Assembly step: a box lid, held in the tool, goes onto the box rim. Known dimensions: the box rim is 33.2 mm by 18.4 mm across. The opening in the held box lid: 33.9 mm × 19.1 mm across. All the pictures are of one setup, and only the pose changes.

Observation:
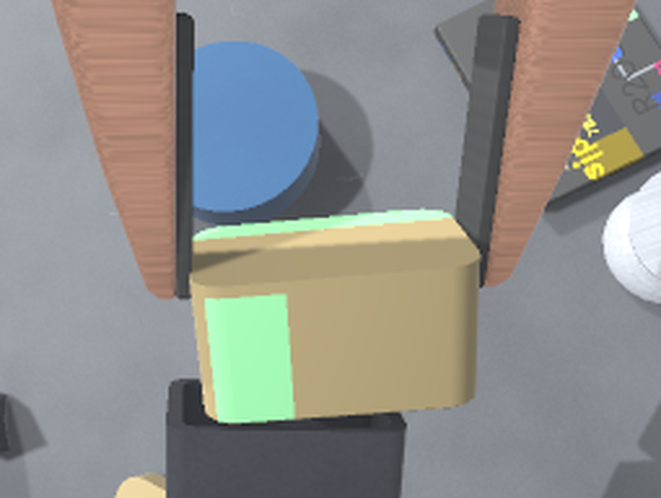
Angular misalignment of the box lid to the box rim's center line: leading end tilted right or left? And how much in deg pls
right, 5°
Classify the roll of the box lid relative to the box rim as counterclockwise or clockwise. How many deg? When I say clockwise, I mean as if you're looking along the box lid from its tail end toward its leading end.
clockwise, 2°
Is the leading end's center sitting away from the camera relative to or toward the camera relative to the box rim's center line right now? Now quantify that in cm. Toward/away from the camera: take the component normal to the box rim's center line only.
away, 0.15 cm
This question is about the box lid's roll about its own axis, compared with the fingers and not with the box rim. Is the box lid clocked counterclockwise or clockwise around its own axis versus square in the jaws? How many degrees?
clockwise, 9°
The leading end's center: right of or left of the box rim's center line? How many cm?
right, 0.71 cm
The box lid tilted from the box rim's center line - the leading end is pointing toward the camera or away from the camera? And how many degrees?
away, 9°
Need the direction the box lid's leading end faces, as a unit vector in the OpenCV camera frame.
[0.10, 0.92, 0.39]

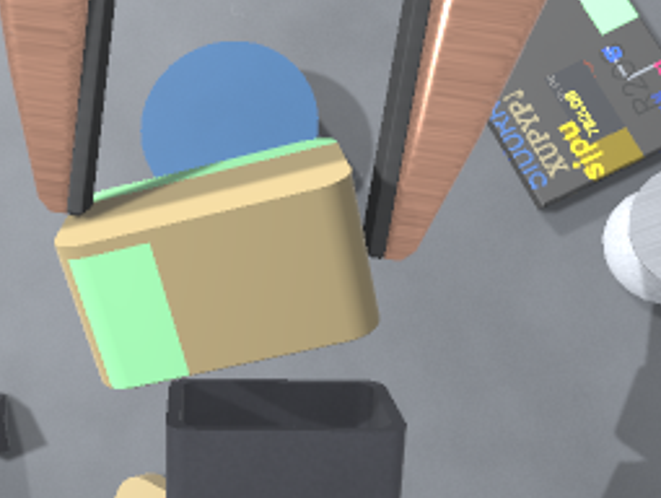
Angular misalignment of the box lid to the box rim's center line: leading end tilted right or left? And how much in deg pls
right, 15°
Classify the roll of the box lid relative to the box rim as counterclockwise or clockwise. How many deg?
clockwise, 3°
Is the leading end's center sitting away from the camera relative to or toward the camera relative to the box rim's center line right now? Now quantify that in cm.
toward, 0.43 cm
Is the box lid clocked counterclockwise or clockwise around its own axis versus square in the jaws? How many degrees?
counterclockwise, 2°
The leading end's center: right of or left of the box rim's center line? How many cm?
left, 0.65 cm
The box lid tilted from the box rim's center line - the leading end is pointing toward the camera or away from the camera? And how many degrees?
away, 9°
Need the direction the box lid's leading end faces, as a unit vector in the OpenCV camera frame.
[0.25, 0.89, 0.37]

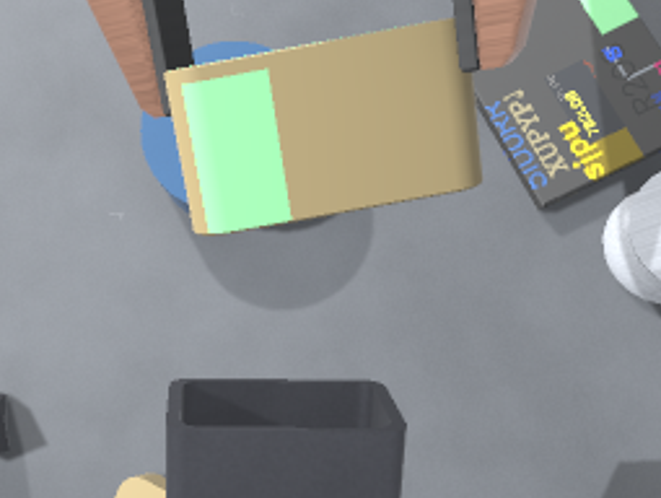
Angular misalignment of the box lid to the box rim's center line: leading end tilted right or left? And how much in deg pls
right, 11°
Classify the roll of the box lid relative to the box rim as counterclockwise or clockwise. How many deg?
counterclockwise, 1°
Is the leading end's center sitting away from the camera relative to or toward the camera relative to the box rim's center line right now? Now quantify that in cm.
toward, 0.03 cm
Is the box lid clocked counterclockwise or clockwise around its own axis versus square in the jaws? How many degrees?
counterclockwise, 32°
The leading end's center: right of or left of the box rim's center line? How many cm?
right, 0.53 cm
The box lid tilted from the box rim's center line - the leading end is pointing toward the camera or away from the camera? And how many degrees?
away, 1°
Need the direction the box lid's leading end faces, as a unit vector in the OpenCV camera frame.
[0.18, 0.95, 0.25]
